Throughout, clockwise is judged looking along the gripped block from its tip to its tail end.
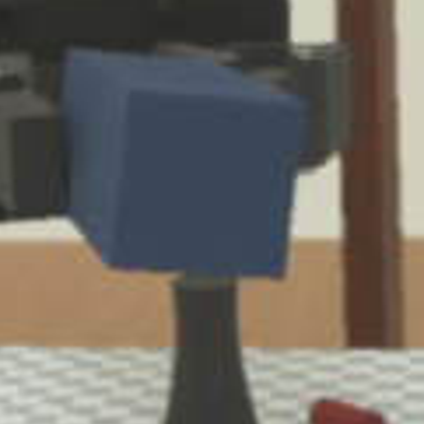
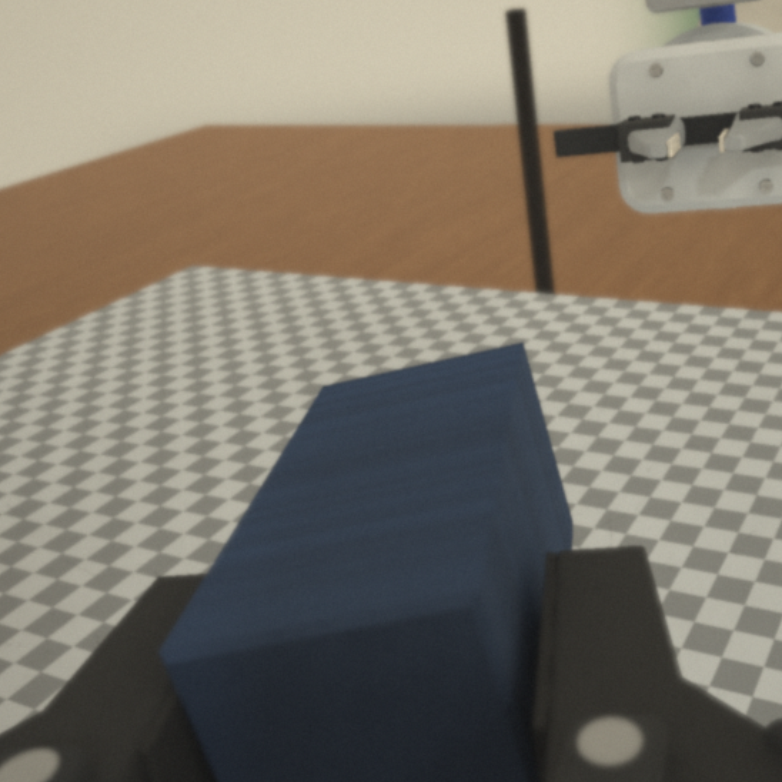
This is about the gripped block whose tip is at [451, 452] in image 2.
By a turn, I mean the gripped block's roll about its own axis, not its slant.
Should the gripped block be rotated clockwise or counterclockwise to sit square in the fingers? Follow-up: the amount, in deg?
counterclockwise, 9°
